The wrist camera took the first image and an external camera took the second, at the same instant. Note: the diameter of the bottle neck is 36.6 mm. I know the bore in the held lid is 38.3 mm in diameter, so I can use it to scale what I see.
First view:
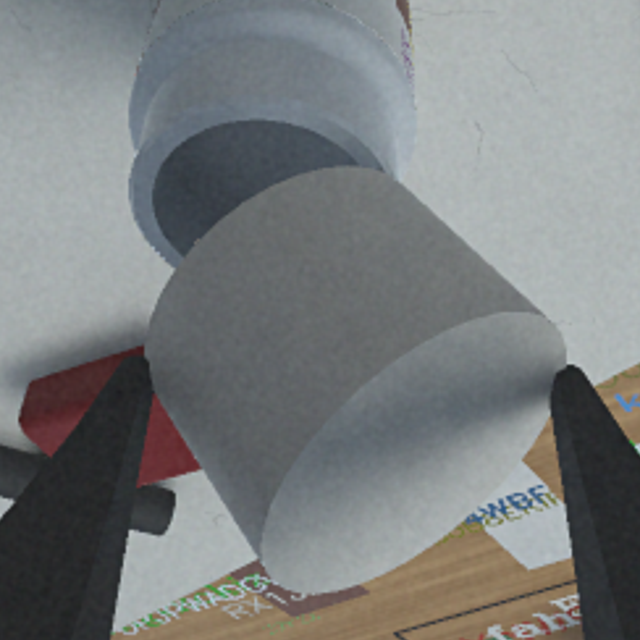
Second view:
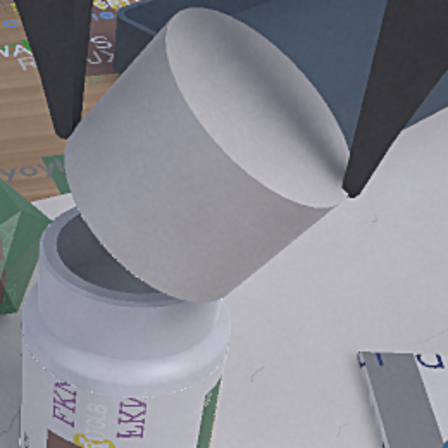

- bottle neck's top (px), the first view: [264, 209]
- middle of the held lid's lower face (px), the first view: [292, 301]
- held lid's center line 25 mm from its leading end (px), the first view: [407, 438]
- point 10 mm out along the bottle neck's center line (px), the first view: [257, 262]
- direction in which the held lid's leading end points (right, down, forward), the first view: [-0.55, -0.55, 0.63]
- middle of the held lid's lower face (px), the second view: [156, 208]
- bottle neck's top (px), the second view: [133, 246]
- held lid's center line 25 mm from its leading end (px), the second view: [249, 118]
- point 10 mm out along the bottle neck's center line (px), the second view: [138, 202]
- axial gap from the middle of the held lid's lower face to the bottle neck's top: 12.5 mm
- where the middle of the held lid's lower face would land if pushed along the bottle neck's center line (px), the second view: [149, 264]
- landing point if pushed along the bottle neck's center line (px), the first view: [297, 234]

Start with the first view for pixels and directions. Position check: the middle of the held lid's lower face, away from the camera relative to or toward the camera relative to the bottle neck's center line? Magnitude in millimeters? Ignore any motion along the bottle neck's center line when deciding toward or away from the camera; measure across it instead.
away, 4.0 mm

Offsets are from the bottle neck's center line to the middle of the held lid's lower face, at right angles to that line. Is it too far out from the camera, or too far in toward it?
Too far out from the camera, 4.0 mm.

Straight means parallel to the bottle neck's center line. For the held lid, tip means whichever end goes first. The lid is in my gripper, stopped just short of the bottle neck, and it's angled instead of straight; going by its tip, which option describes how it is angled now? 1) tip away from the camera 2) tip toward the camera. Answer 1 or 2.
1

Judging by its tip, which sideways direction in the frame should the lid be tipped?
Right

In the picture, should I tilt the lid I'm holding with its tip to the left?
No

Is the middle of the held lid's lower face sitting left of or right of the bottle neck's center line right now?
right
